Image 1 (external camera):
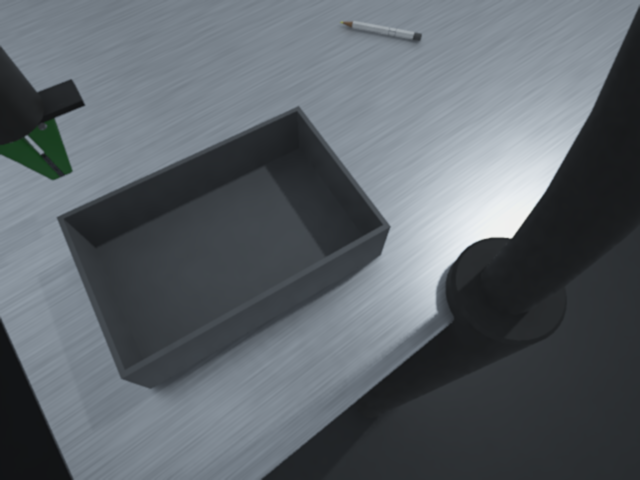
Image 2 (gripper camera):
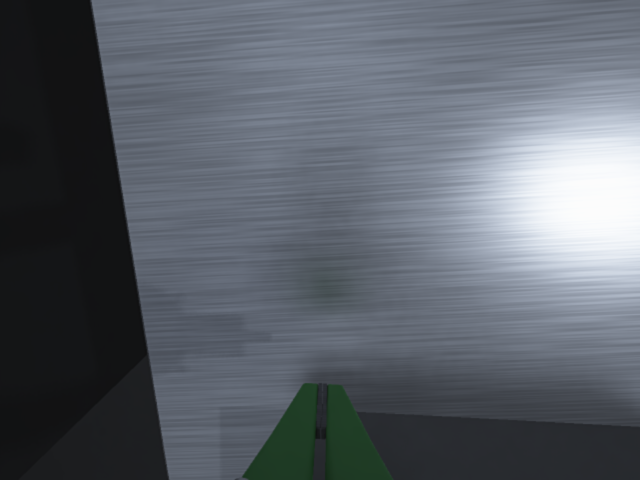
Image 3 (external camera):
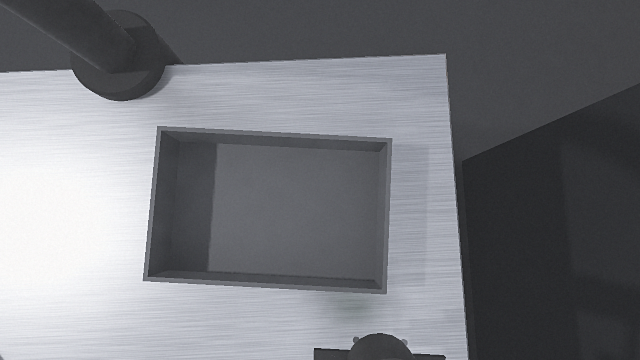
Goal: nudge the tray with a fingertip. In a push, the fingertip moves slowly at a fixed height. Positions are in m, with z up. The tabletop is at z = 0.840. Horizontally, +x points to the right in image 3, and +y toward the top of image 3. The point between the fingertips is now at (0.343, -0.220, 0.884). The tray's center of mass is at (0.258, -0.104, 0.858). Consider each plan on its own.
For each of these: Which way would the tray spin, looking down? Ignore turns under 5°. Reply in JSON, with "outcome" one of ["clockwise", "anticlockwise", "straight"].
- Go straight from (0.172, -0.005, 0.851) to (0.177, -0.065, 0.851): {"outcome": "anticlockwise"}
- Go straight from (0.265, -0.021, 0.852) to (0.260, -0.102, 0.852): {"outcome": "straight"}
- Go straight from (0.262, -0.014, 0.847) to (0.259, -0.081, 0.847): {"outcome": "straight"}
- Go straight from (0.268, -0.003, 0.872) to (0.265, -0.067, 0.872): {"outcome": "straight"}
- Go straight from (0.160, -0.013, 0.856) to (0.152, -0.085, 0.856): {"outcome": "anticlockwise"}
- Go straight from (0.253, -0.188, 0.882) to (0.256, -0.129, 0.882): {"outcome": "straight"}
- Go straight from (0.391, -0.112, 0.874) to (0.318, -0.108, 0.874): {"outcome": "straight"}
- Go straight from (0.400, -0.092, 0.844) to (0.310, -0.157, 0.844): {"outcome": "clockwise"}
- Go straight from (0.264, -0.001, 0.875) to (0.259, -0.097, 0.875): {"outcome": "straight"}
